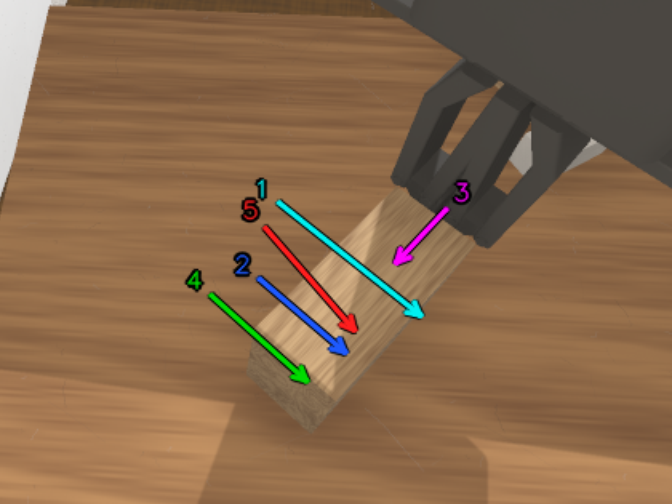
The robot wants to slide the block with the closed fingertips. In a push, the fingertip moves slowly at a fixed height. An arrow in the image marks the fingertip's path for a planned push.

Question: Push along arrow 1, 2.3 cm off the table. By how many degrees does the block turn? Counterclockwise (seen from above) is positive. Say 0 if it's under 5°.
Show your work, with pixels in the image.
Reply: The push goes from (279, 202) to (420, 315).
In the image, it goes mostly right.
The center of mass is at (352, 314). Projected to the push's height, it's at (348, 320).
The push's line passes above the center of mass.
Pushing right, above the center of mass, turns it clockwise.
Answer: -53
